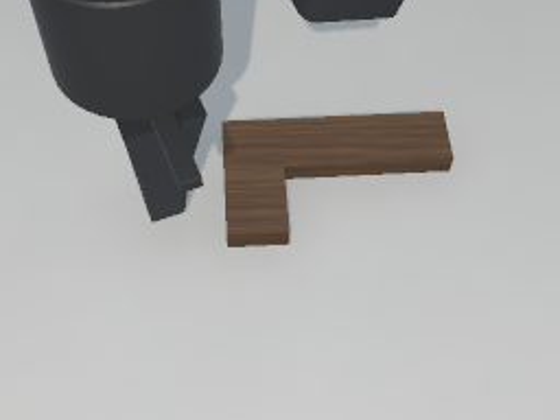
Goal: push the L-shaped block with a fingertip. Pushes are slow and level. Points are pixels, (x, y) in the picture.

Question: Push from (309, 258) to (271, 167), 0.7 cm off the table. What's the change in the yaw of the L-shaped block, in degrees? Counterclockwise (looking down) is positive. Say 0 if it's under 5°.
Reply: -29
